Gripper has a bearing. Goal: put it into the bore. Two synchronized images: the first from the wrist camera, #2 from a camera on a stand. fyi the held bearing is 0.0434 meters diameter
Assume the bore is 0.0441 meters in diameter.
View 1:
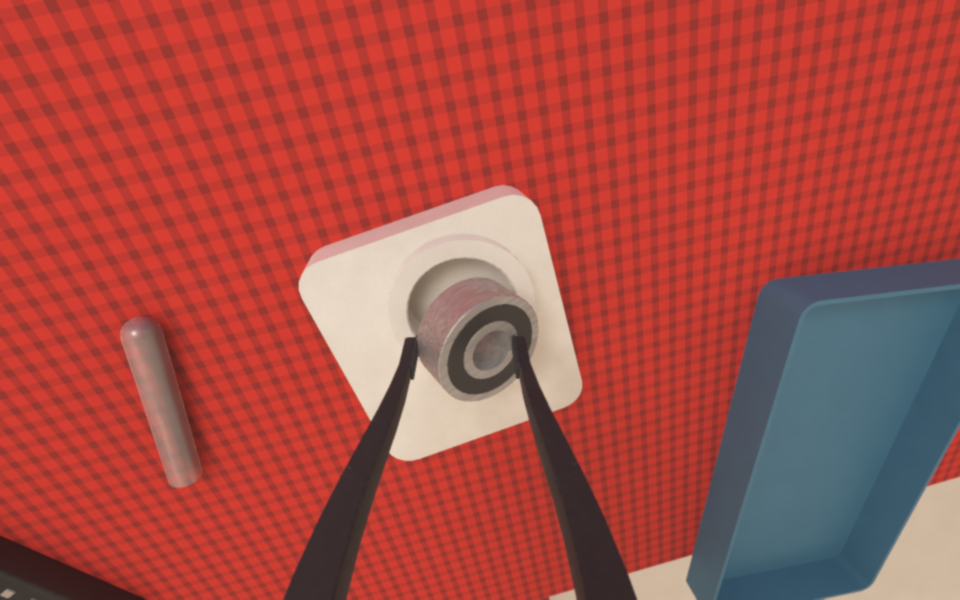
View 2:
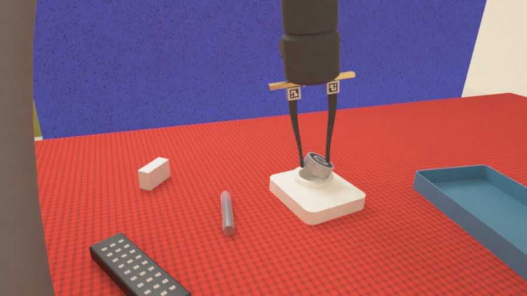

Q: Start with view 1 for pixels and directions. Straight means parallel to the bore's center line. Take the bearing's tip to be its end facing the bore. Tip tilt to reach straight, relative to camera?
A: 8° away from the camera.
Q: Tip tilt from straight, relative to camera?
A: 8° toward the camera.
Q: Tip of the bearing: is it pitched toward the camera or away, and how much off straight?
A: Toward, 8°
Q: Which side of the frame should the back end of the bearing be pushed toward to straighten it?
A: Left
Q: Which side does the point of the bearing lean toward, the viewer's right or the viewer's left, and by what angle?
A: The viewer's left, 23°
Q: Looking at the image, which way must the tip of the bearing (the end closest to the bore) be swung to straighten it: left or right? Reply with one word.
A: right
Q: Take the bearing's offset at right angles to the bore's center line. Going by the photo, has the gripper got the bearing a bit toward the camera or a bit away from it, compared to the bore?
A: A bit away from the camera, 3.7 mm.
